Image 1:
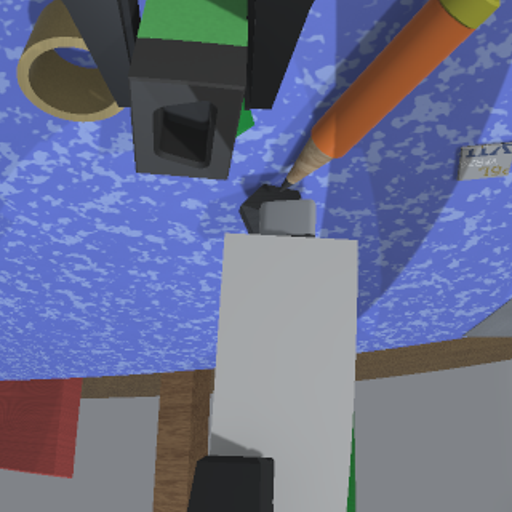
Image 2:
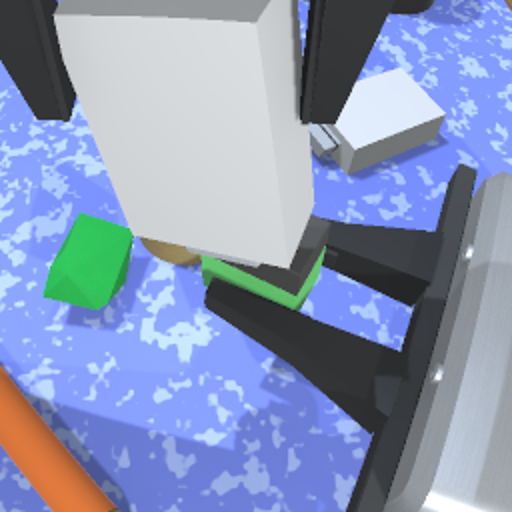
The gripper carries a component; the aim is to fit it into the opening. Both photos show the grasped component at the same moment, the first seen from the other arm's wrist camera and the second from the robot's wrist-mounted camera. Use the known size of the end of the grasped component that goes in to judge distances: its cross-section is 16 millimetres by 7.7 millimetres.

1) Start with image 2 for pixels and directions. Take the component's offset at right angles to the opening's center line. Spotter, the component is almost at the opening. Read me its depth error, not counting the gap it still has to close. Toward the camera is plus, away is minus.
+15 mm
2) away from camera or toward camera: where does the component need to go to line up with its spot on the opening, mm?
away from camera, 15 mm
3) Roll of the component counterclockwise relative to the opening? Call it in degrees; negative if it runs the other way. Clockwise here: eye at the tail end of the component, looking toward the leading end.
8
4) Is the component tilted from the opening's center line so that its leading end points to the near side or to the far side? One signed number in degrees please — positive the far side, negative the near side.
-4
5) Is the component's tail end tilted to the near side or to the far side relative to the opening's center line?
Far side
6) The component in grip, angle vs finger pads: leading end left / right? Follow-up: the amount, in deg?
Right, 9°
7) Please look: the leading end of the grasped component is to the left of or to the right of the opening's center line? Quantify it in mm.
Left, 8 mm
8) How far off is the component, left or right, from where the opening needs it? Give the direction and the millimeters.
8 mm left
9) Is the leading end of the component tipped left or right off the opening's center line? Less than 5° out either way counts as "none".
Right
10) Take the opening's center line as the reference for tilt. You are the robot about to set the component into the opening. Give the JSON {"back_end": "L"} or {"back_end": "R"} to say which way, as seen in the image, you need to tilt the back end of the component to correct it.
{"back_end": "R"}
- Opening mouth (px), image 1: x=183, y=136
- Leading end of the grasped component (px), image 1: x=285, y=215
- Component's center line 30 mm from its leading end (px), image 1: x=275, y=418
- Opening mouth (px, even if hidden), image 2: x=266, y=225
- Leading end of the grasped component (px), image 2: x=228, y=245
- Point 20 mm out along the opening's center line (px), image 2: x=271, y=166
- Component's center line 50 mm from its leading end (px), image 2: x=177, y=27
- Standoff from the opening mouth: 12 mm
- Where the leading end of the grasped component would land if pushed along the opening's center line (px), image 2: x=228, y=278
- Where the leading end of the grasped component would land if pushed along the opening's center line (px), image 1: x=284, y=148
